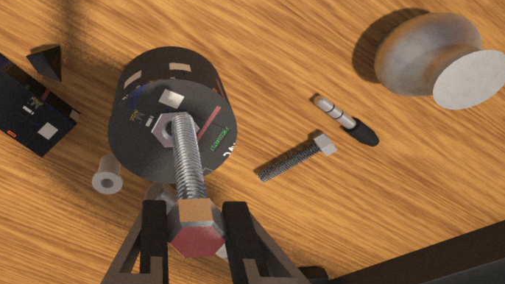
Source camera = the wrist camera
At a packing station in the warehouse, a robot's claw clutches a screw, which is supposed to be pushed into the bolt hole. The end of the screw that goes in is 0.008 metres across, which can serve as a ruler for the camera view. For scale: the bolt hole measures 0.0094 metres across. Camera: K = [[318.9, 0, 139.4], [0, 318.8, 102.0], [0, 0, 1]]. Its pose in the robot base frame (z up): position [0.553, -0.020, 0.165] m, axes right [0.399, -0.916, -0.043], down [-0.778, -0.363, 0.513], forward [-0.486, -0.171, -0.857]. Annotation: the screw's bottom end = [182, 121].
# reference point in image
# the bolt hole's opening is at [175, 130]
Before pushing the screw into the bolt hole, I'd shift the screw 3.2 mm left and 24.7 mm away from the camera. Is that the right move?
Yes. It's already straight, so go ahead.

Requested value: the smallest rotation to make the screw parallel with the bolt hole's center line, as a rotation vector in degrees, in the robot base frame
[0, 0, 0]

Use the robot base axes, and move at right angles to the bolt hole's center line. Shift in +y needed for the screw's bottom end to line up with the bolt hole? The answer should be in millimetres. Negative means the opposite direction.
-10.3

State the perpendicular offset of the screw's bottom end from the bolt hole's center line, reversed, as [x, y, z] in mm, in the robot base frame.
[-22.7, -10.3, 0.0]

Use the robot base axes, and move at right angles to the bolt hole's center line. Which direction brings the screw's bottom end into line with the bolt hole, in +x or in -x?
-x

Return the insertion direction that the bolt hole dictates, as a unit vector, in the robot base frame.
[0.00, 0.00, -1.00]
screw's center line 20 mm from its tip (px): [187, 158]
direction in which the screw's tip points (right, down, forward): [0.04, -0.51, 0.86]

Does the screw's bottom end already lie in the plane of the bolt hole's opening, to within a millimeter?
no
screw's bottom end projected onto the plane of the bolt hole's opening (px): [177, 84]
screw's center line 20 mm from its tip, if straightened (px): [187, 158]
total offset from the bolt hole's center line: 24.9 mm
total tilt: 0°
